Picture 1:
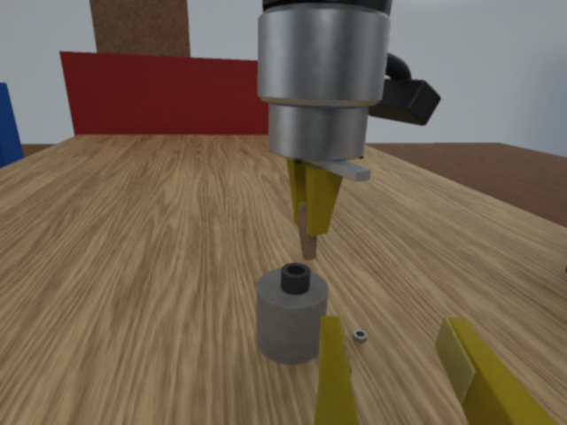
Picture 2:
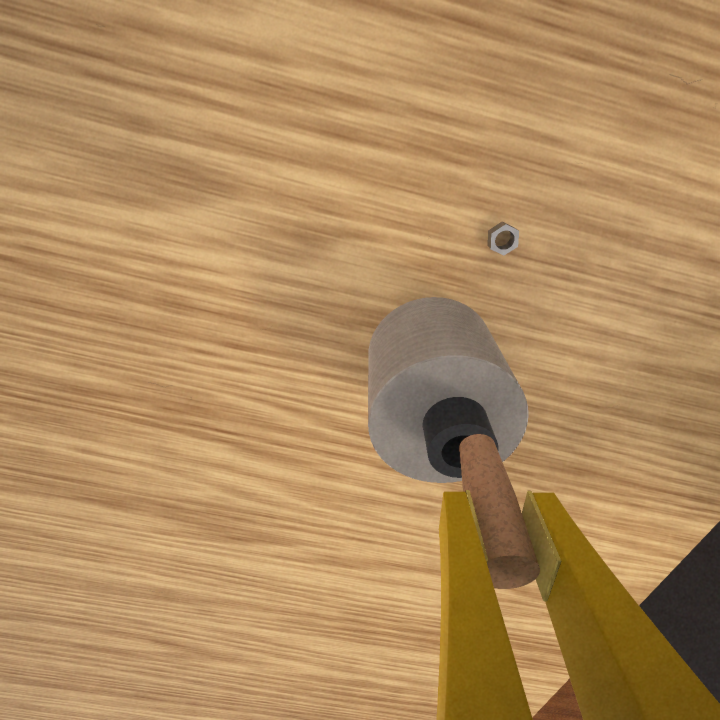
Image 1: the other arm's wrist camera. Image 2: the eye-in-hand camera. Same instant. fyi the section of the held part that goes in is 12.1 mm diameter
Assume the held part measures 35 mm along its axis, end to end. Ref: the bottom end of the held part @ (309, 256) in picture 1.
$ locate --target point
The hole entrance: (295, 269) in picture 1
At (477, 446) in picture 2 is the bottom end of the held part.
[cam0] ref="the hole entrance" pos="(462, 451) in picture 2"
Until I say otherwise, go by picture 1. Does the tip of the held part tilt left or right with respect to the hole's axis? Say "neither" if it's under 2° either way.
right

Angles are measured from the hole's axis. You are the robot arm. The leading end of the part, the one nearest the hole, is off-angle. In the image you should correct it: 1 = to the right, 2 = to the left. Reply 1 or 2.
2

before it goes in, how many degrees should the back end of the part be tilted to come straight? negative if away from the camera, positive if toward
-2°

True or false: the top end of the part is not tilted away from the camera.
True

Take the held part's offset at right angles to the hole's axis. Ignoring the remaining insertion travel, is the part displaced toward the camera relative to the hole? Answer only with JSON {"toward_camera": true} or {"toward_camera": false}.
{"toward_camera": false}

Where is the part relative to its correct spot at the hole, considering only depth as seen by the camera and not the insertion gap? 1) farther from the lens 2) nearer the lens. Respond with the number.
1
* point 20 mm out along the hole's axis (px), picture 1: (297, 244)
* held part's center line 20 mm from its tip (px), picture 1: (308, 231)
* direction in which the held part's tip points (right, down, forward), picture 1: [0.08, 0.92, 0.38]
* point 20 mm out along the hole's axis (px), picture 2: (477, 504)
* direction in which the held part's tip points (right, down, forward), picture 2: [0.04, -0.58, 0.81]
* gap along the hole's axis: 9 mm
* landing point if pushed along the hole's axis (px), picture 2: (470, 425)
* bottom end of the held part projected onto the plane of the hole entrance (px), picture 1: (308, 267)
